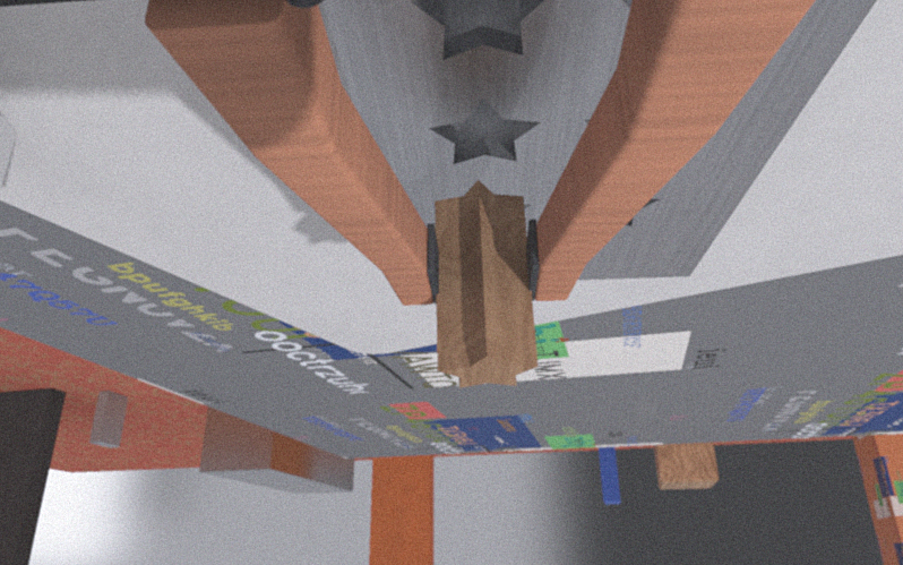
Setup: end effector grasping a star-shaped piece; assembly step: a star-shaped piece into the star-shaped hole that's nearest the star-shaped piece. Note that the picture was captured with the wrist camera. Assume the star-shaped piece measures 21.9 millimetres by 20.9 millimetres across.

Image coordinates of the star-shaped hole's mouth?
[484, 136]
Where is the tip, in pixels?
[479, 206]
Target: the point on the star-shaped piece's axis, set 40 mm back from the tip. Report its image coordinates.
[486, 355]
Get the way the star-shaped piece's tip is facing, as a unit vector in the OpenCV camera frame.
[-0.01, -0.90, 0.43]
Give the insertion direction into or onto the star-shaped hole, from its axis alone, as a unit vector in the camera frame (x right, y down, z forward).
[0.00, -0.93, 0.38]
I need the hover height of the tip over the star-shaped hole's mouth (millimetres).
16 mm
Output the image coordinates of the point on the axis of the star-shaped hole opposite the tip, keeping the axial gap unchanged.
[486, 190]
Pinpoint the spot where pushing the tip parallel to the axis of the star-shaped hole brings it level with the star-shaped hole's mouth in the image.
[477, 154]
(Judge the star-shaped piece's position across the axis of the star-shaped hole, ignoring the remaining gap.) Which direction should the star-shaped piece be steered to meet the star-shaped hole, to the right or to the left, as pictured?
It should be steered to the right.
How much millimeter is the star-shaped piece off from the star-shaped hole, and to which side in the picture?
2 mm to the left
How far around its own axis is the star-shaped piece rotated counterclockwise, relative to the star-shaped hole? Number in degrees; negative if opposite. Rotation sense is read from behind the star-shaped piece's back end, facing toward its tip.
0
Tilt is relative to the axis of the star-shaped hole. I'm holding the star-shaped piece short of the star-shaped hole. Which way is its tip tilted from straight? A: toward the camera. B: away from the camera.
B
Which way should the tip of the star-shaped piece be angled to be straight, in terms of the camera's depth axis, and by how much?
Toward the camera, 3°
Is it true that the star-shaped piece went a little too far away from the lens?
Yes
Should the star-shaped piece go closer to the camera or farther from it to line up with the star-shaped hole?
Closer
